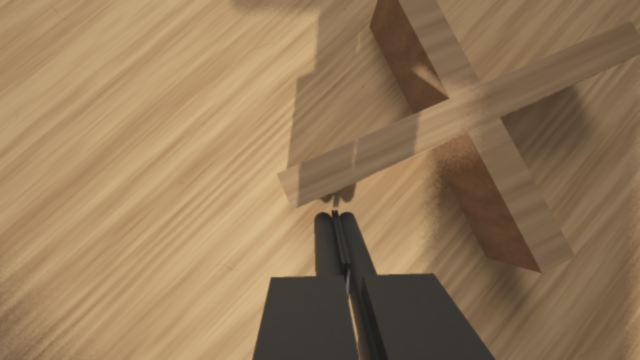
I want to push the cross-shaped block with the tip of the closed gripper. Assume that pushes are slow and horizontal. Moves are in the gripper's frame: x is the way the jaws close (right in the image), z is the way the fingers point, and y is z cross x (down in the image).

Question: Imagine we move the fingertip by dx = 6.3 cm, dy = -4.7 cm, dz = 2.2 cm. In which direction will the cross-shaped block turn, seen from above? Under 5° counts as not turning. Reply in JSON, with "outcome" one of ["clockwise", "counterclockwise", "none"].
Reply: {"outcome": "none"}

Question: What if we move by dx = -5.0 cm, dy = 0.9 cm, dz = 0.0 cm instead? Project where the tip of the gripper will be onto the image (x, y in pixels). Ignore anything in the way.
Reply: (221, 244)

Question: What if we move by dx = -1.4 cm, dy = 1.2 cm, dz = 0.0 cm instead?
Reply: (304, 250)
